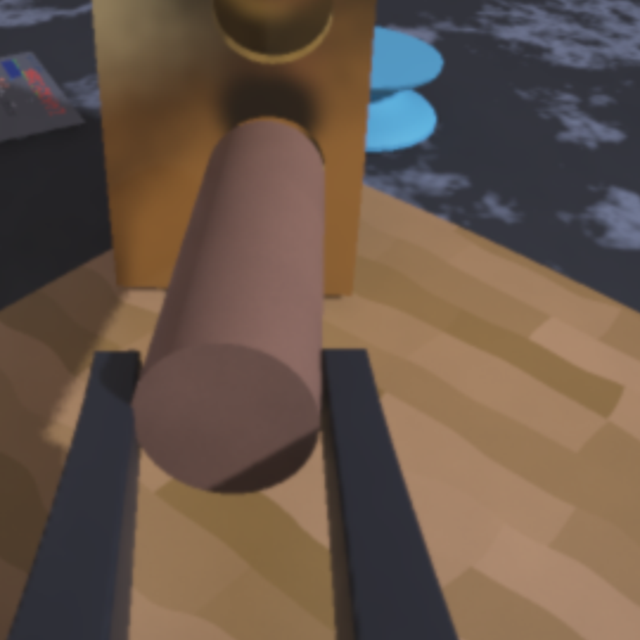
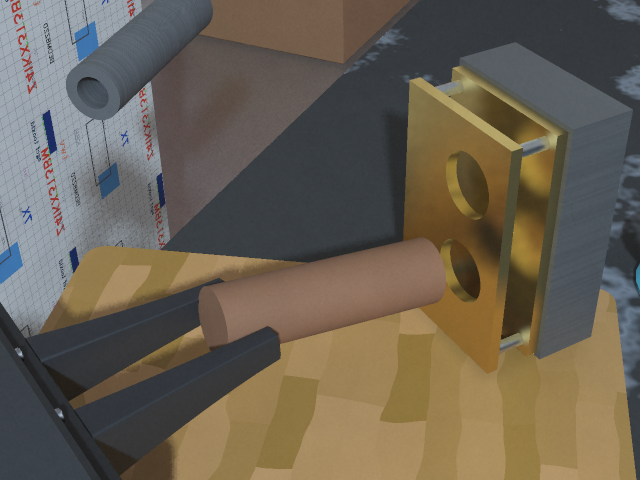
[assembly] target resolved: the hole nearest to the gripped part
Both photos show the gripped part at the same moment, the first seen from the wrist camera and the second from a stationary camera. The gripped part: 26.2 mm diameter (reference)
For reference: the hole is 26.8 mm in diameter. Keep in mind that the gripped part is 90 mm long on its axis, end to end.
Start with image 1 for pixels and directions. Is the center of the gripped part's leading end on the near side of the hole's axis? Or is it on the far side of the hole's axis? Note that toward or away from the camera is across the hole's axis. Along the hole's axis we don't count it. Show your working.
Image 1: tip at x=265, y=176, hole at x=269, y=167
Image 2: tip at x=426, y=270, hole at x=459, y=271
Let g be the gap along the axis, d the offset away from image 1's camera, and s the offset to the right in image 1
s ≈ -0.7 mm
In image 1 it looks 2.0 mm out along the axis: 0.47 g + 0.88 d = 2.0
In image 2 it looks 11.9 mm out along the axis: 0.87 g + 0.37 d - 0.34 s = 11.9
Solving: g = 16.1 mm, d = -6.3 mm
So: near side
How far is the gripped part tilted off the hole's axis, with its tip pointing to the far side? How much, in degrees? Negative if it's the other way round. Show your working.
If it were straight, the gripped part would be seen about 29° from end-on
It's seen about 22° from end-on
Its tail end leans 29 - 22 = 7° to the near side, so its tip points to the far side
So: 7
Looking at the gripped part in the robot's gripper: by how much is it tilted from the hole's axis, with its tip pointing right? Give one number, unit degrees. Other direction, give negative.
2
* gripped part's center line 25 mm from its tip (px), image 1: x=257, y=223
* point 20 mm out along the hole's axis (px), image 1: x=266, y=209
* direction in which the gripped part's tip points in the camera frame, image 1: [0.13, -0.57, 0.81]
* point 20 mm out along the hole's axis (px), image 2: x=418, y=287
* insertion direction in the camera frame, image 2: [0.87, -0.30, 0.40]
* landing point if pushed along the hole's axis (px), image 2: x=460, y=257
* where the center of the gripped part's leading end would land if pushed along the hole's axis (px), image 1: x=267, y=143
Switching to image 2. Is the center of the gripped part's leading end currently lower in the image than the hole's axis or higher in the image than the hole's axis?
higher
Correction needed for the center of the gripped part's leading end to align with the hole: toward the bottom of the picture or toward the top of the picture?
down
